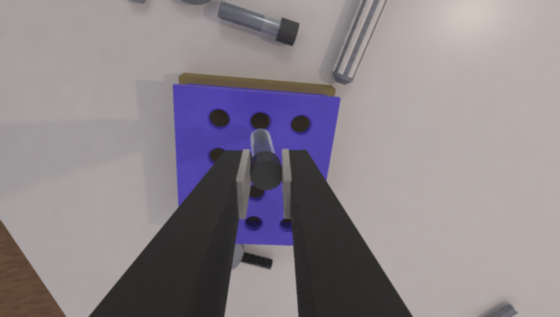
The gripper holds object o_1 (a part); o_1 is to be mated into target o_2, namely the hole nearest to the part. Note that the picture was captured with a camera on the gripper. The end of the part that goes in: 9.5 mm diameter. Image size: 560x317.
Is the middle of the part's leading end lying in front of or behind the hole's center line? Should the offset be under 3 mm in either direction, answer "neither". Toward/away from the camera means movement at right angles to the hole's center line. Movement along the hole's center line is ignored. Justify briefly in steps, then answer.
Tip at [260, 137], hole at [260, 122]
Gap along the axis ≈ 10.8 mm
Pushed straight in, it lands at [260, 130]
Its miss has a component of 7.3 px away from the viewer
Scale that way ≈ 1.89 px/mm
Offset = 7.3 / 1.89 = 3.9 mm
So: behind
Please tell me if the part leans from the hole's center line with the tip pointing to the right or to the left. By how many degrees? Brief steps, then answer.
Tip at [260, 137]
30 mm back along its center line: [264, 163]
If it were straight, that would be at [260, 164]
The difference has a component of 4.5 px to the right
At about 2.6 px/mm, that's 4.5 / 2.6 = 1.7 mm
Its back end leans asin(1.7 / 30) = 3° that way, so its tip points to the left
So: left, 3°
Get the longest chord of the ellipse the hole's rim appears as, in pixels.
20 px
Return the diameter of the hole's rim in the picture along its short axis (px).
19 px
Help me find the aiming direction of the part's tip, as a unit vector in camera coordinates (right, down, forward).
[-0.12, -0.40, 0.91]
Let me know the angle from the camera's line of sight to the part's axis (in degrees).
20°
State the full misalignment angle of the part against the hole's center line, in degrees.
3°
